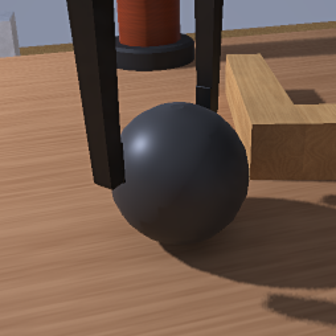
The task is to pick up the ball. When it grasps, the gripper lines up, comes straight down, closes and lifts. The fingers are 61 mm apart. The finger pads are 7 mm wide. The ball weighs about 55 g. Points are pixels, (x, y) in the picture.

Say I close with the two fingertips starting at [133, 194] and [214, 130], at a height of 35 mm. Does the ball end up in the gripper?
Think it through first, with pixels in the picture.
Way in: clear.
The fingers overlap it by 21 mm from their tips.
Width at the pads: 53 mm
Once gripped, the pads press on it about 10° from head-on.
Weight: about 55 g
Center of mass: [178, 171], 1 mm horizontally from the middle of where it's gripped
The pads can hold that.
Answer: Yes
